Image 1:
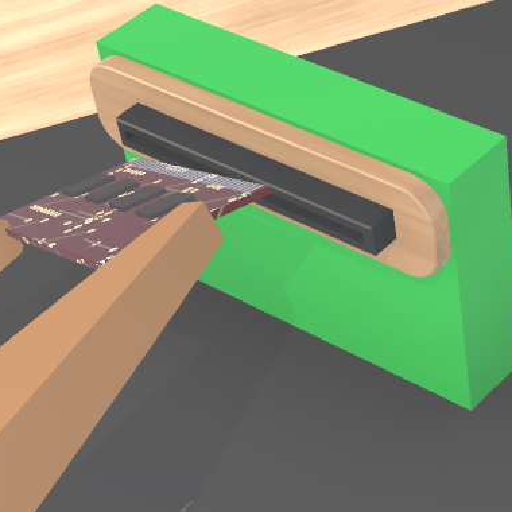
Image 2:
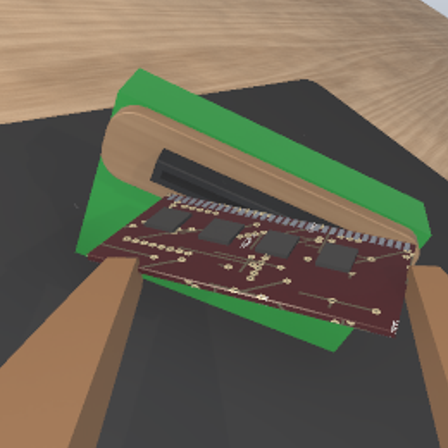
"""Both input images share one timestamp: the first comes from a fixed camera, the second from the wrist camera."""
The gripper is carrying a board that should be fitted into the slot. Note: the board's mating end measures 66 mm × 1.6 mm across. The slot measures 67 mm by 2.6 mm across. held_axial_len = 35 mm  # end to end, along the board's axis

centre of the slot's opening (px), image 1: (239, 184)
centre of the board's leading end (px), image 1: (199, 173)
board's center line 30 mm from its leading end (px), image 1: (64, 234)
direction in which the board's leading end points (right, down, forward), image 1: [0.79, -0.44, 0.42]
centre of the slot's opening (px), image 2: (275, 223)
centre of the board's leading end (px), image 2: (285, 219)
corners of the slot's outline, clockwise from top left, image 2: (163, 170), (380, 265), (375, 271), (160, 178)
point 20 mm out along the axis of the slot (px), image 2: (267, 269)
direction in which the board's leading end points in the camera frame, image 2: [0.32, -0.47, 0.82]
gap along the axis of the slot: 9 mm
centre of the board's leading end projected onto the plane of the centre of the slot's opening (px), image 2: (288, 200)
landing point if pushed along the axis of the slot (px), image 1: (231, 149)
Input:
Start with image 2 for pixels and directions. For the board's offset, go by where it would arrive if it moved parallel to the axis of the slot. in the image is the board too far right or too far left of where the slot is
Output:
too far right
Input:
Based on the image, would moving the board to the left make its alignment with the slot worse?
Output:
No
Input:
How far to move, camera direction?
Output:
8 mm away from the camera.
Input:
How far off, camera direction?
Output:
8 mm too close to the camera.
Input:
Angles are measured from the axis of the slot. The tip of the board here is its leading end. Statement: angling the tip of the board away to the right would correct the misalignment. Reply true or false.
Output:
false
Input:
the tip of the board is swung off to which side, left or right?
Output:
right
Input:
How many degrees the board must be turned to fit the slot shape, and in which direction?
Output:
23.1° clockwise
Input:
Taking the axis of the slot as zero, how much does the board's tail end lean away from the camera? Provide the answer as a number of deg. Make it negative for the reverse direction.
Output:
-6.2
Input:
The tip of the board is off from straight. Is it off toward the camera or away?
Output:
away
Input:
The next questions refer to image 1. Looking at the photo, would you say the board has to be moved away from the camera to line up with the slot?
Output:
Yes
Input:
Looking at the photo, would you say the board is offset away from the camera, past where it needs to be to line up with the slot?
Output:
No
